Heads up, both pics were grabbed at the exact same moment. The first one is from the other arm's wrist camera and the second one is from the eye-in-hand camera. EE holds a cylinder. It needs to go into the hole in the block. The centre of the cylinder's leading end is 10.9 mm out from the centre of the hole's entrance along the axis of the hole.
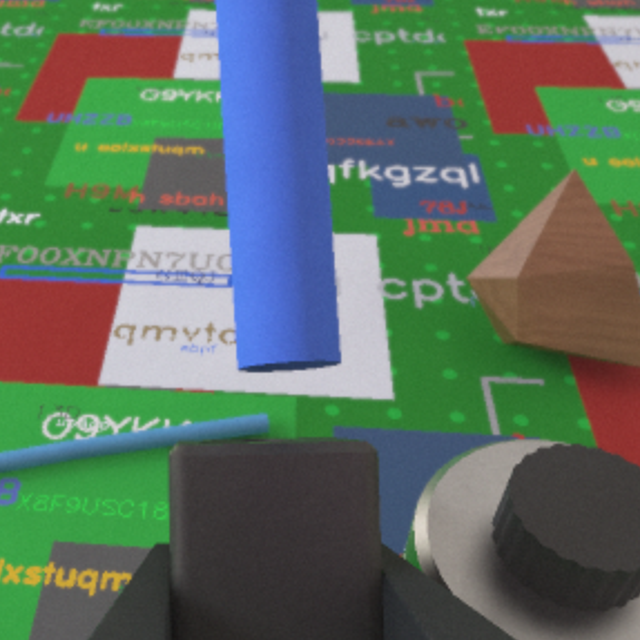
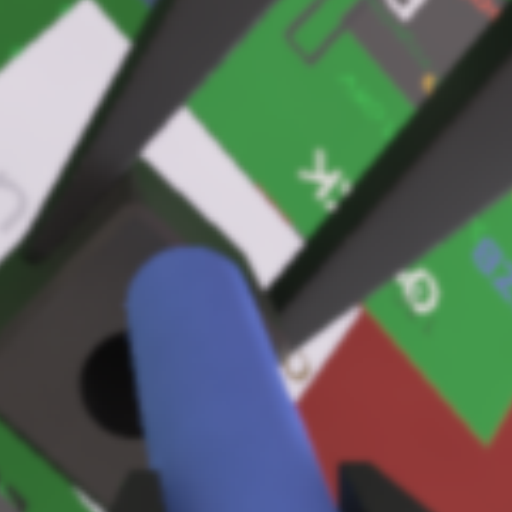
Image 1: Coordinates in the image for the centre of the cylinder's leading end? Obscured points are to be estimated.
(288, 366)
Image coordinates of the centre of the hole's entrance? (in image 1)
(246, 440)
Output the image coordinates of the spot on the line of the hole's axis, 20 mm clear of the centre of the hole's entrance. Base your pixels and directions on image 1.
(243, 316)
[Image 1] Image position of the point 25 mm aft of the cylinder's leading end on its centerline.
(278, 196)
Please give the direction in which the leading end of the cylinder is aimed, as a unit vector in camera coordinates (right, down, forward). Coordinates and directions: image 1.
[0.06, 1.00, -0.06]
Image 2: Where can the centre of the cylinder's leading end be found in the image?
(188, 305)
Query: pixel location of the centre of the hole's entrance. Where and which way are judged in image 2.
(136, 384)
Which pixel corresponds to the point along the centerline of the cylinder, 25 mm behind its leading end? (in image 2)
(207, 378)
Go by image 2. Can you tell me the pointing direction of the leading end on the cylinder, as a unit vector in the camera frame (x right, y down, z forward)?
[-0.02, -0.25, 0.97]
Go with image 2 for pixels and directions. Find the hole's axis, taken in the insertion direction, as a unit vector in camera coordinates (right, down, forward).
[-0.02, -0.21, 0.98]
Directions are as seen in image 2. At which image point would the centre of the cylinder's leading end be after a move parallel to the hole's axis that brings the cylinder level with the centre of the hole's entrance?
(181, 283)
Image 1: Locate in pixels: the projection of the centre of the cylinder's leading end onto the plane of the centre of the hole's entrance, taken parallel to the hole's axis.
(291, 442)
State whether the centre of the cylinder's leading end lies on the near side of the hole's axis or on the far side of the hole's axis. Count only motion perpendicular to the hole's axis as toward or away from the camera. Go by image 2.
Near side
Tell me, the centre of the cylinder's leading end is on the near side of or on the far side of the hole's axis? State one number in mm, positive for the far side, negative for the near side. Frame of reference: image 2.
-12.1
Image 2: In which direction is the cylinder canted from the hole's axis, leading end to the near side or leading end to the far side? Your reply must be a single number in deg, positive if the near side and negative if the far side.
2.5
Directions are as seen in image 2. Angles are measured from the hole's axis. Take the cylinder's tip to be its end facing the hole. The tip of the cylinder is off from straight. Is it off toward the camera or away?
toward
